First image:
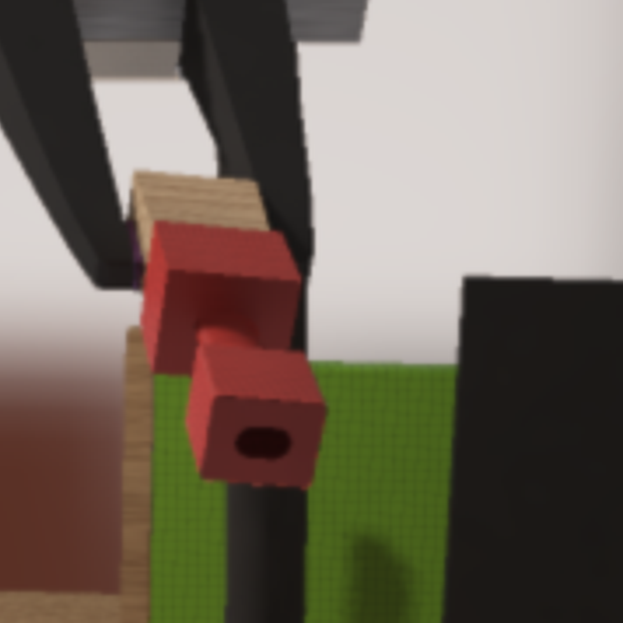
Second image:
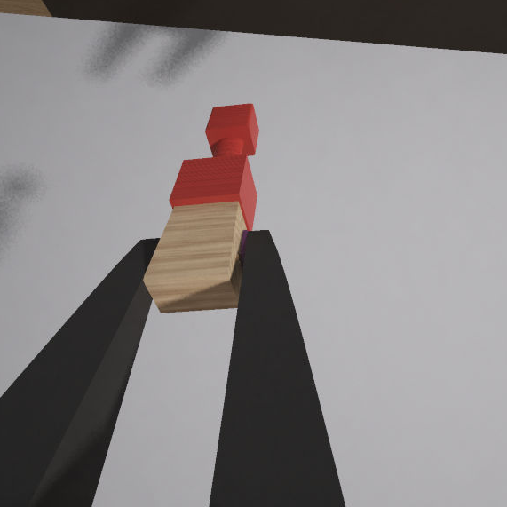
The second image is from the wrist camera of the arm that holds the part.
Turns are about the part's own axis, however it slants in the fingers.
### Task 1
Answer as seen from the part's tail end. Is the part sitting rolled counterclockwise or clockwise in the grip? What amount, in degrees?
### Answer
counterclockwise, 5 degrees
